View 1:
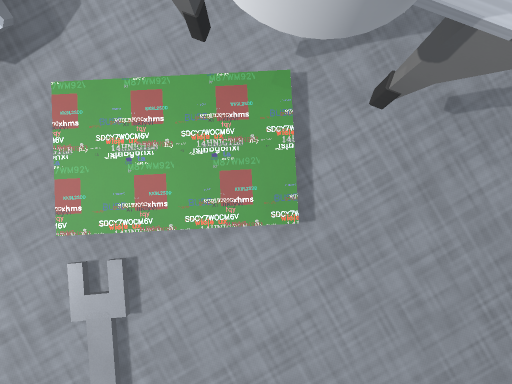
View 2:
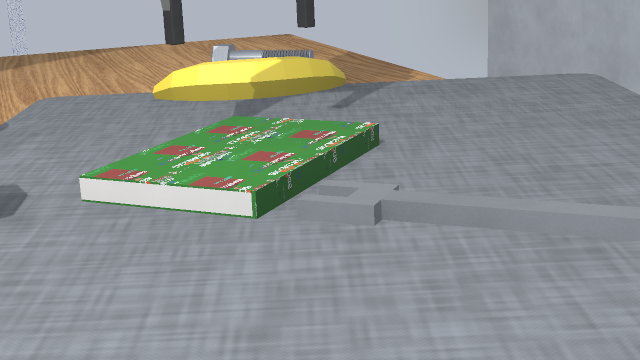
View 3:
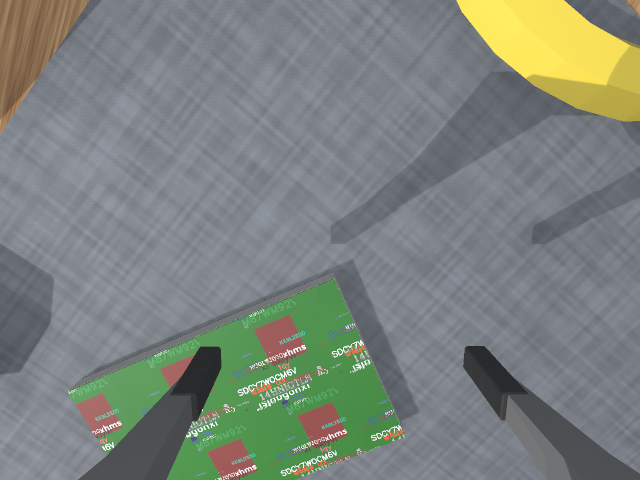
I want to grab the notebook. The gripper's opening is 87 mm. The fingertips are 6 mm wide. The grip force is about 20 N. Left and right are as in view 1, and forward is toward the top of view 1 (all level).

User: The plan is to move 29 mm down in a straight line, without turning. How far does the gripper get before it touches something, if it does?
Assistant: All the way
